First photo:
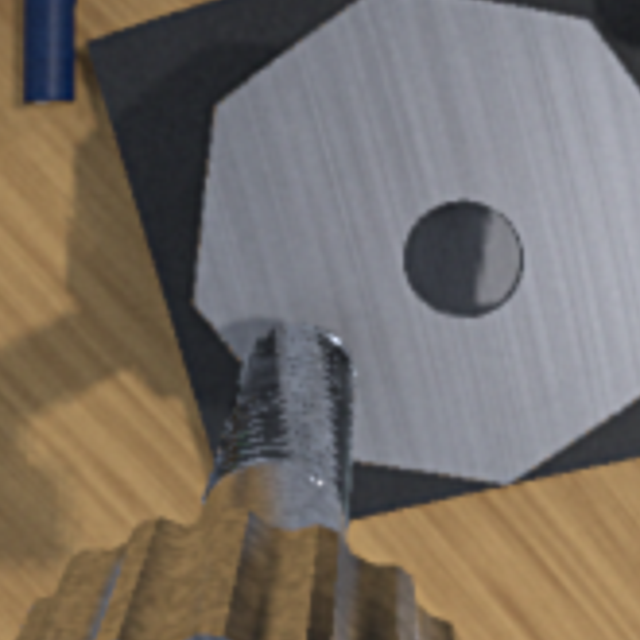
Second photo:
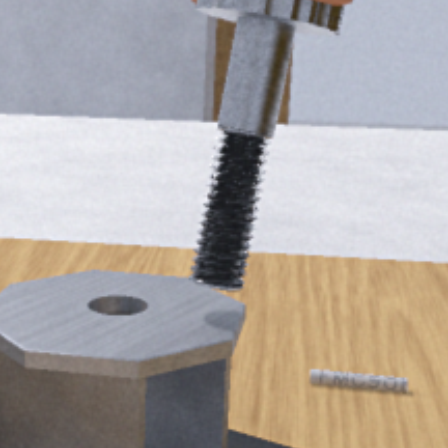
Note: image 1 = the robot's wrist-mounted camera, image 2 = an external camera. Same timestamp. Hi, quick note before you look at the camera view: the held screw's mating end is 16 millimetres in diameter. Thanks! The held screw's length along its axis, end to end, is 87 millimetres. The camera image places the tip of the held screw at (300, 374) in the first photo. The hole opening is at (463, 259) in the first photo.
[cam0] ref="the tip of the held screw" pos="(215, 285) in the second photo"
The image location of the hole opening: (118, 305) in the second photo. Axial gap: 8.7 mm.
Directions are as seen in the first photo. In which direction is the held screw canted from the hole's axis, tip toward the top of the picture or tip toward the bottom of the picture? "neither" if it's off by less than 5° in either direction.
up

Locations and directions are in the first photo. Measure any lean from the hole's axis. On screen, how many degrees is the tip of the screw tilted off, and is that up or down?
13°, up

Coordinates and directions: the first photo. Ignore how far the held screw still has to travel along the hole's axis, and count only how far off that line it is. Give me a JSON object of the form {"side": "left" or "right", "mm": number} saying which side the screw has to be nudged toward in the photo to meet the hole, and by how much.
{"side": "right", "mm": 22.7}

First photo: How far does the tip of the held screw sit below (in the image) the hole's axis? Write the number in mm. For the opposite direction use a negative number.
15.9

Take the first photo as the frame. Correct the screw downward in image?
No

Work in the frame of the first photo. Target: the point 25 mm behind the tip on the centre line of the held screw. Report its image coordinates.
(285, 454)

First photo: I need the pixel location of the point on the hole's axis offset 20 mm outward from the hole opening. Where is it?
(474, 269)

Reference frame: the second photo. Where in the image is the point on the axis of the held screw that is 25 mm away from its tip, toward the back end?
(233, 195)

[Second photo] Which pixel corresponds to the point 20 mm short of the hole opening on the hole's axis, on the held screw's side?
(119, 237)

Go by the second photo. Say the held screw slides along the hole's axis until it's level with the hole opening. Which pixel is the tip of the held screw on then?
(214, 315)

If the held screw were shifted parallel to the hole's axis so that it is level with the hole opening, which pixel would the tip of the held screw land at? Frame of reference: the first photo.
(304, 363)
